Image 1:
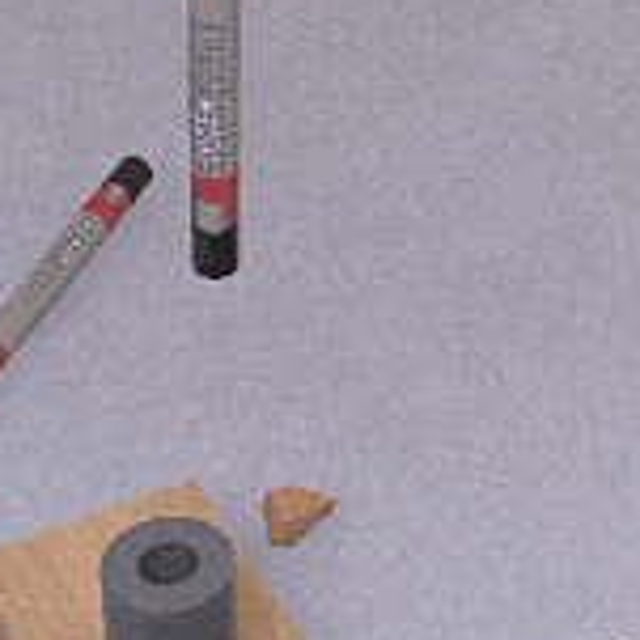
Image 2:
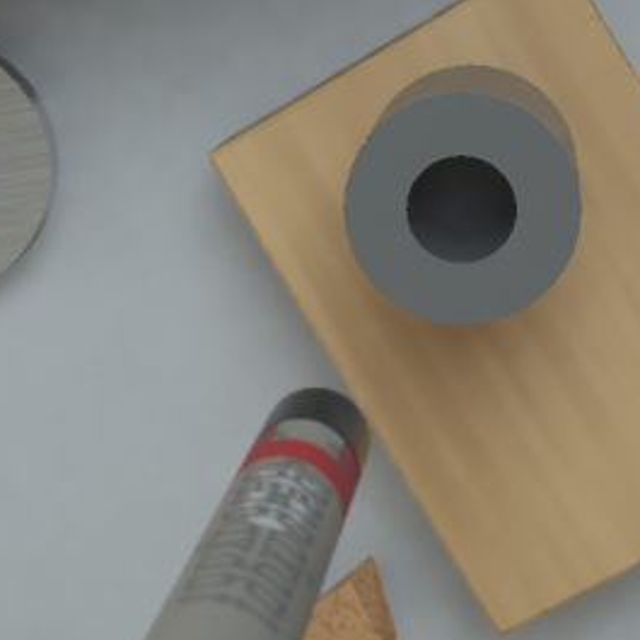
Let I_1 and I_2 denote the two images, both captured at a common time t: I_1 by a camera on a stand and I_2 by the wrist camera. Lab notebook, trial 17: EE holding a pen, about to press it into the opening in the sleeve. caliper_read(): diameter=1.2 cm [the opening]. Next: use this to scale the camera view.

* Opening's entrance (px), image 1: (168, 563)
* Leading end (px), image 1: (216, 267)
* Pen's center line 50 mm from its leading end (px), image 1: (213, 50)
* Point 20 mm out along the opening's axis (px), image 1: (164, 486)
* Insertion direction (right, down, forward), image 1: [-0.07, 0.85, 0.52]
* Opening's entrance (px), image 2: (461, 209)
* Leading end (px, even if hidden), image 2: (318, 436)
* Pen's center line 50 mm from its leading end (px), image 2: (233, 624)
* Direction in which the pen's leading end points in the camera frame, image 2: [0.24, -0.14, 0.96]
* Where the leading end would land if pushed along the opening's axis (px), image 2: (372, 292)
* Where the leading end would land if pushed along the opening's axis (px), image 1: (224, 530)

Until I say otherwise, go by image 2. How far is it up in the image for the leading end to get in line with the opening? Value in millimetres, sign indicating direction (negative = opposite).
10

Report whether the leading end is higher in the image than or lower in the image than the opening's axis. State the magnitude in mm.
Lower, 10 mm

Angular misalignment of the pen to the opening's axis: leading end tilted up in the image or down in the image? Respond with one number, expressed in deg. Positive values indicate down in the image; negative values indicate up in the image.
0

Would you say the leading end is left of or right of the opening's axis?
Left

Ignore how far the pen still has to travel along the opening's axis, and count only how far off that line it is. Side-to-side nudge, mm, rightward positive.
9 mm
